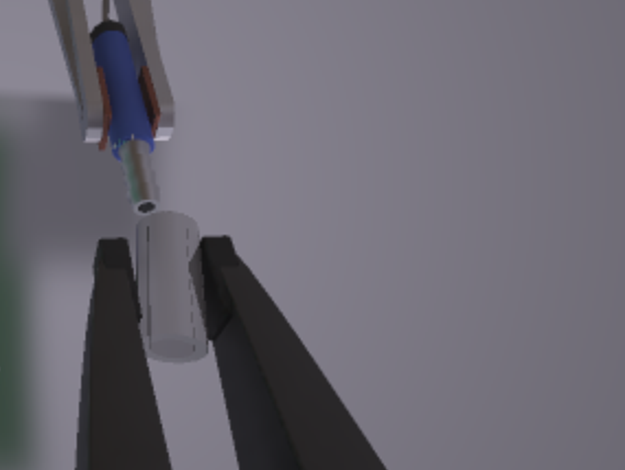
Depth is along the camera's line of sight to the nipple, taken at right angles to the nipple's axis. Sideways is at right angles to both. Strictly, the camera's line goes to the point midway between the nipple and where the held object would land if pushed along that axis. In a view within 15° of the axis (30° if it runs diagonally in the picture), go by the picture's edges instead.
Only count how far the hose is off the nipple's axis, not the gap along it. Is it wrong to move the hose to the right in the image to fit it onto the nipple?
Yes

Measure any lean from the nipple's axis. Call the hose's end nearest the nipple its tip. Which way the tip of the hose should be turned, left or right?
It should be turned to the left.

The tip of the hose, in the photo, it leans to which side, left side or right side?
right

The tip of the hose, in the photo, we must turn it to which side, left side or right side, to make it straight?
left
